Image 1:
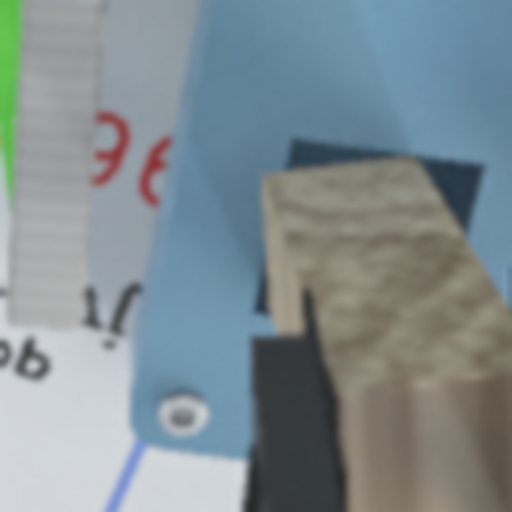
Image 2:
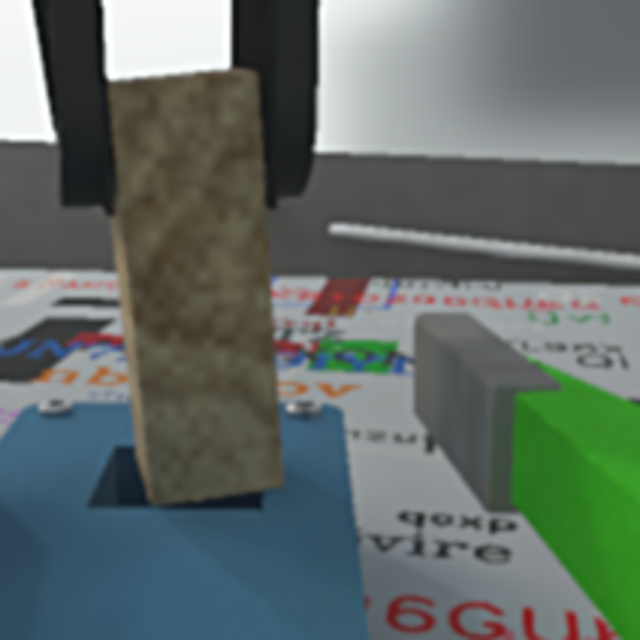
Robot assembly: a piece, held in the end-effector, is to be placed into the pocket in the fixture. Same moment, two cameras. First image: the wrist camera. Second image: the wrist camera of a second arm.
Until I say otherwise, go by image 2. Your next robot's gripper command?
Tilt the piece's rear end 3 degrees to the right, pivoting on its tip. Turn it 15 degrees clockwise, as seen from its rear end. Move the piece 3.0 mm to the left. Then guide it straight in.

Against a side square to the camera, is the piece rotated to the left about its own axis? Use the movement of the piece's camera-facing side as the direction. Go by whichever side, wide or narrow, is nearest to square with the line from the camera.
no
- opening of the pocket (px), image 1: (368, 241)
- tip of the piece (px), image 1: (341, 234)
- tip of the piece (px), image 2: (206, 471)
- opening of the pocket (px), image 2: (182, 475)
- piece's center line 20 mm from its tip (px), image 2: (193, 312)
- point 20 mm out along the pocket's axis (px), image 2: (177, 315)
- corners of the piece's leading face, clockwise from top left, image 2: (136, 457), (255, 440), (284, 488), (152, 507)
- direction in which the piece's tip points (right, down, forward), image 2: [0.09, 0.95, 0.29]
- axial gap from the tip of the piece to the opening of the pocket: 0.7 mm
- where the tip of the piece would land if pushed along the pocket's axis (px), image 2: (207, 477)
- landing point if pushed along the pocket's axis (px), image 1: (340, 231)
